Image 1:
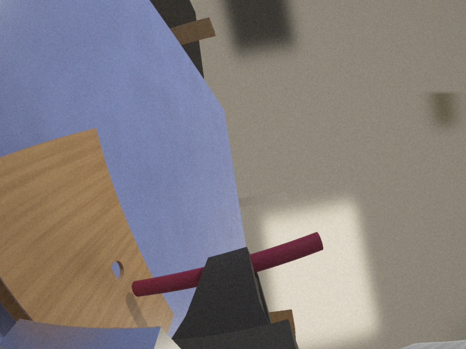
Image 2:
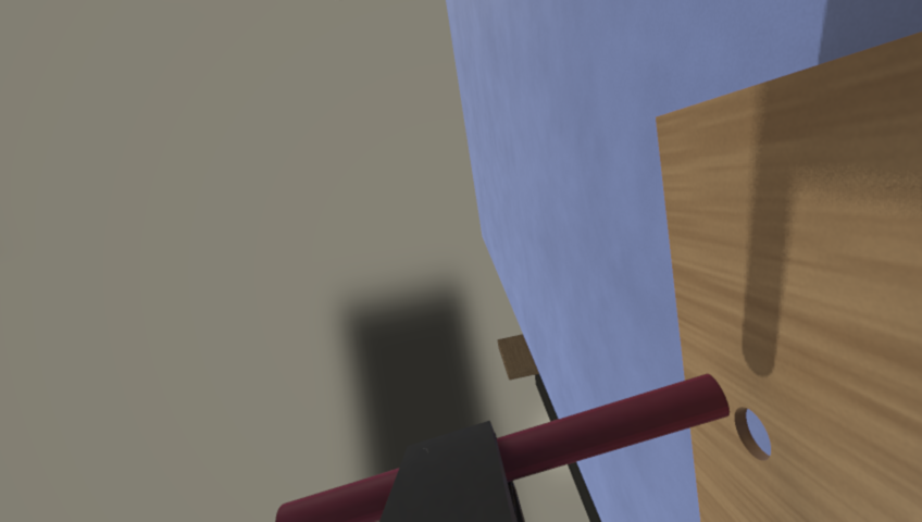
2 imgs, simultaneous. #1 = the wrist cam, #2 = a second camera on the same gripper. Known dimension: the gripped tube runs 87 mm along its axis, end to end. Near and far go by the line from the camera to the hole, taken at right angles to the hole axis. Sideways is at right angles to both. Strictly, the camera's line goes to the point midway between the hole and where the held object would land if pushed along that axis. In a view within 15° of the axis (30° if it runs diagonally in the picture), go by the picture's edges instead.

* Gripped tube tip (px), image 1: (136, 288)
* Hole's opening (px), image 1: (117, 270)
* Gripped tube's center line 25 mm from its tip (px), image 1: (181, 281)
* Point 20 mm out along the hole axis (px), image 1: (152, 271)
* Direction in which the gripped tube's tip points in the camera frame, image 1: [-0.94, 0.32, 0.08]
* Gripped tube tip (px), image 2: (716, 394)
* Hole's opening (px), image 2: (751, 433)
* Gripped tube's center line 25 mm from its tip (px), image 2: (585, 434)
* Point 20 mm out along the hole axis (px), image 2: (651, 456)
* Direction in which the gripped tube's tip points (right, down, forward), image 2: [0.94, -0.32, -0.08]
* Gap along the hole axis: 7.0 mm
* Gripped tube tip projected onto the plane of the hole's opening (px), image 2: (752, 386)
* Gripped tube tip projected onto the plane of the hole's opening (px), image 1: (125, 287)
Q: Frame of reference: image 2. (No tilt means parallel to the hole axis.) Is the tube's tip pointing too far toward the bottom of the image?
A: No
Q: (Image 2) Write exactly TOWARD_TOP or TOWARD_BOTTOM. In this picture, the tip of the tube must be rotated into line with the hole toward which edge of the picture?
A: TOWARD_BOTTOM
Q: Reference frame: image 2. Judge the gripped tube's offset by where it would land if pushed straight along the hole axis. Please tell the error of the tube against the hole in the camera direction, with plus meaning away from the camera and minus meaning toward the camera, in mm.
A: -7.0 mm
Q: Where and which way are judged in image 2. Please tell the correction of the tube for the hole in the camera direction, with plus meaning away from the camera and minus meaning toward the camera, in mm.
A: +7.0 mm
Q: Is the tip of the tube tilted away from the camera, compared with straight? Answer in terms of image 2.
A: No
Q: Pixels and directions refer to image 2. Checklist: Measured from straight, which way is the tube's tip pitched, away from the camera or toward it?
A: The tip is pitched 9° toward the camera.
